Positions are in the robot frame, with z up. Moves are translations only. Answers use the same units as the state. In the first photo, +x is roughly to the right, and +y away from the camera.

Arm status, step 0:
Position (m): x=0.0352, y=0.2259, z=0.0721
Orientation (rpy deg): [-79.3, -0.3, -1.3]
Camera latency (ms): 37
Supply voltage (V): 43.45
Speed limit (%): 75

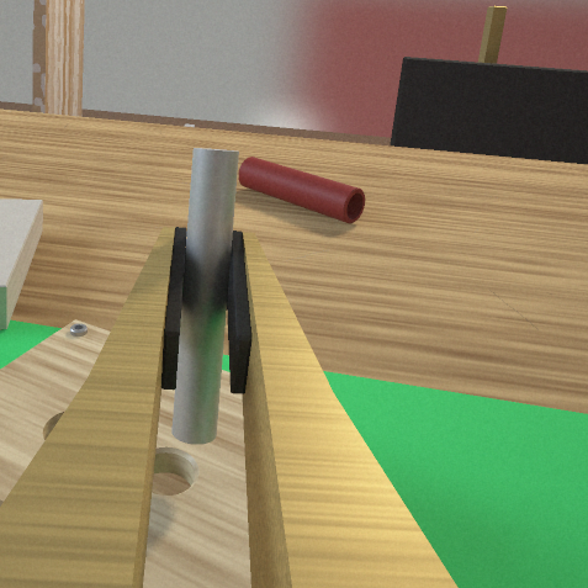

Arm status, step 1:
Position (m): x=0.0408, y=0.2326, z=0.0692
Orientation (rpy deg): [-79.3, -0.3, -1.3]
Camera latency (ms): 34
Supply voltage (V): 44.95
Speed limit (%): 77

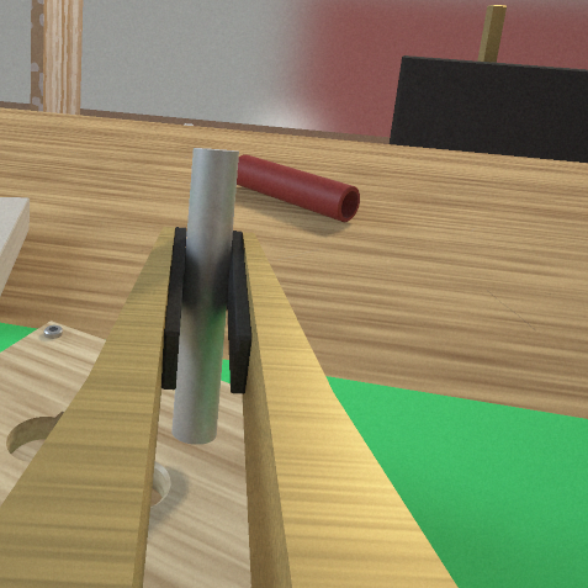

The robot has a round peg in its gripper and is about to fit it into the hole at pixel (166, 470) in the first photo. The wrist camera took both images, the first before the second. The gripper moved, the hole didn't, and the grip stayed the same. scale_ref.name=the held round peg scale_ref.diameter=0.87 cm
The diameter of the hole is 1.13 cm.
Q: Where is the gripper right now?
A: x=0.0408, y=0.2326, z=0.0692

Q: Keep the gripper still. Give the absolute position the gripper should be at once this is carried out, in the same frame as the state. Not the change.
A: x=0.0408, y=0.2326, z=0.0692
